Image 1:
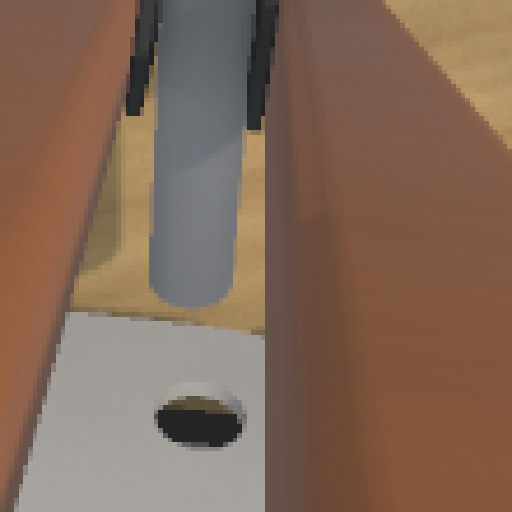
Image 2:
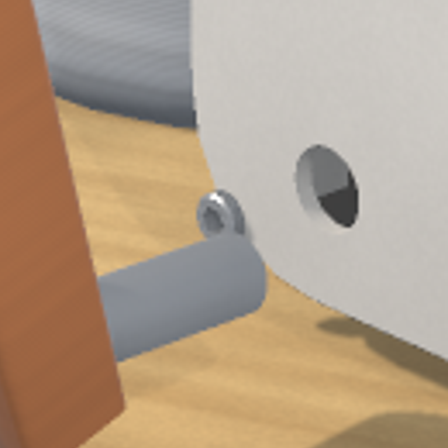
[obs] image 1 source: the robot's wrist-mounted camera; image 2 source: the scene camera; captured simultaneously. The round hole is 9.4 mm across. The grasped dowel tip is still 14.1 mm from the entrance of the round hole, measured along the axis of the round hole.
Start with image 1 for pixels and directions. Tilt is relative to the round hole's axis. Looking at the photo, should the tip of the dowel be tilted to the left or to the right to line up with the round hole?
To the left.

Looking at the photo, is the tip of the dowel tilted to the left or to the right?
To the right.

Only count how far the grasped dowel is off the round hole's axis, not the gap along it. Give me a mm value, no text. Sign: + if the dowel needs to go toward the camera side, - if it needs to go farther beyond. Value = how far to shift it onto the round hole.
4

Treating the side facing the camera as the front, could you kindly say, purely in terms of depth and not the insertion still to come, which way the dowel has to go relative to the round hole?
Toward the front

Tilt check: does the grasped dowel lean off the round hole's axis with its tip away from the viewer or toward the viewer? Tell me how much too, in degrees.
away, 3°

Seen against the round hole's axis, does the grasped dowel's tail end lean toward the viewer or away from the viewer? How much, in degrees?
toward, 3°
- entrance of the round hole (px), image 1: (199, 414)
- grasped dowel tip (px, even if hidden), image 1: (190, 282)
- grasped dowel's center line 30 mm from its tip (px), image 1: (205, 39)
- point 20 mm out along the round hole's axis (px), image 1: (220, 265)
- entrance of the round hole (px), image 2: (326, 189)
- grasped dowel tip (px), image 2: (241, 271)
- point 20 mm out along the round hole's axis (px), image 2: (178, 245)
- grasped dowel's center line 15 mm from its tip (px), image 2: (130, 311)
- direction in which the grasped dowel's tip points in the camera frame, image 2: [0.75, -0.28, 0.61]
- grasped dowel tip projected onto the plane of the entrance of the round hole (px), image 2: (344, 232)
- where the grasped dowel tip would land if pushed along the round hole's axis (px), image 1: (177, 384)

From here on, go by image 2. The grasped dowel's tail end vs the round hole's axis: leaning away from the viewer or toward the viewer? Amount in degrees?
toward, 4°

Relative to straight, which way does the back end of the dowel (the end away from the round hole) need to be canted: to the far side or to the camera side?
Far side
